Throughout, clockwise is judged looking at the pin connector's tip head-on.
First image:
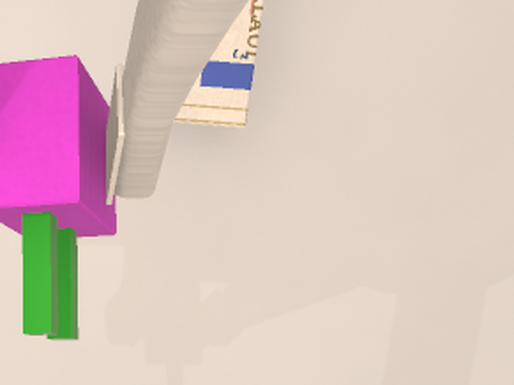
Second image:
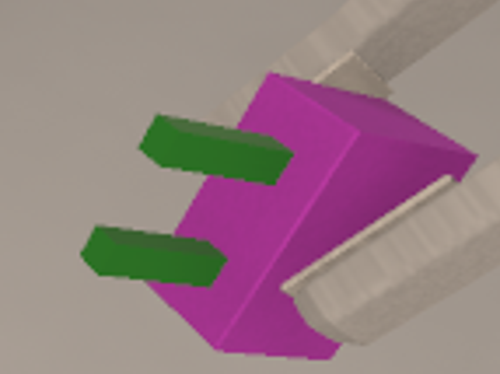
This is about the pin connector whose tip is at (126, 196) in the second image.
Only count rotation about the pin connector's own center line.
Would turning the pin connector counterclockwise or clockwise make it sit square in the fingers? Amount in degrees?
16° clockwise
